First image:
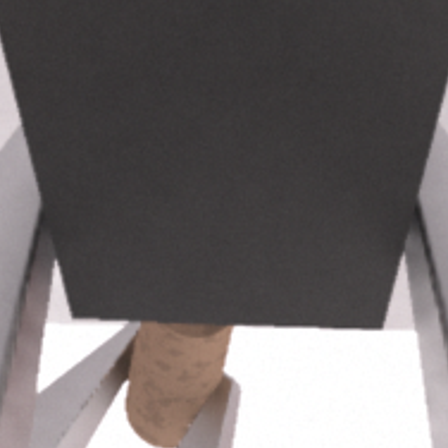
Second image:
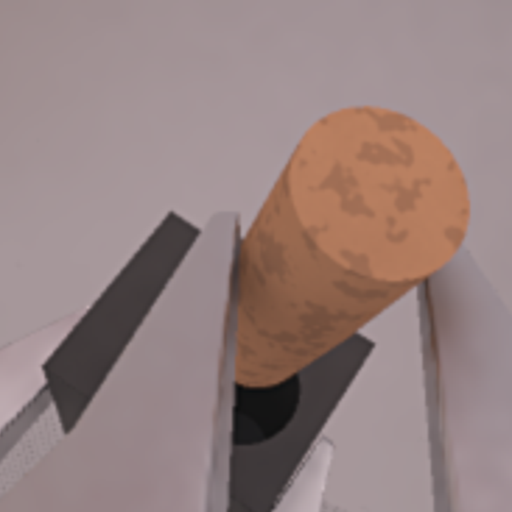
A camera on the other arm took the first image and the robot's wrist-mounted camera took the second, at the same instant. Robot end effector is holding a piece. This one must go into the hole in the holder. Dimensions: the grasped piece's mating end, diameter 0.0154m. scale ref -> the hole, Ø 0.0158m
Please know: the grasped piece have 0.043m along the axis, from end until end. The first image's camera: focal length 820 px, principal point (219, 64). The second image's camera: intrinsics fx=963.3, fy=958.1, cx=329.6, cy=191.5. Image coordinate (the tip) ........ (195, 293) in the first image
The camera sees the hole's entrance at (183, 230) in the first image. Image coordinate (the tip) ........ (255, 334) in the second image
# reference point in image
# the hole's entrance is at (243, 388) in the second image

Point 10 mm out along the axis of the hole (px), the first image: (185, 273)
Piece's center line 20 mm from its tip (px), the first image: (181, 350)
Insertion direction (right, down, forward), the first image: [-0.01, -0.72, -0.69]
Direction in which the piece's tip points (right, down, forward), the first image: [0.14, -0.67, -0.73]
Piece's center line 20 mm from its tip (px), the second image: (302, 280)
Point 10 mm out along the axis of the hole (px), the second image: (250, 367)
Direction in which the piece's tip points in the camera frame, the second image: [-0.31, 0.41, 0.86]
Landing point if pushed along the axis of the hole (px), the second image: (243, 375)
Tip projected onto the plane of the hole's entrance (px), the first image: (191, 221)
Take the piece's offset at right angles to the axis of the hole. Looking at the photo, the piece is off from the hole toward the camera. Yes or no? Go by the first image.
No
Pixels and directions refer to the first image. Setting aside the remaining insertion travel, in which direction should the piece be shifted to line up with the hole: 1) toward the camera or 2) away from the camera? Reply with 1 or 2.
1
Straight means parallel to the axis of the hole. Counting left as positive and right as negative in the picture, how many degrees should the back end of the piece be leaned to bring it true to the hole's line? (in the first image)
-8°
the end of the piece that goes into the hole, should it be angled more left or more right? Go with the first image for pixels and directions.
left
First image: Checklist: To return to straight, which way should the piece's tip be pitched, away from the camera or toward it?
The tip should be pitched 4° away from the camera.
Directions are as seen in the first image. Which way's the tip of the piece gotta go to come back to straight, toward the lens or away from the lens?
Away
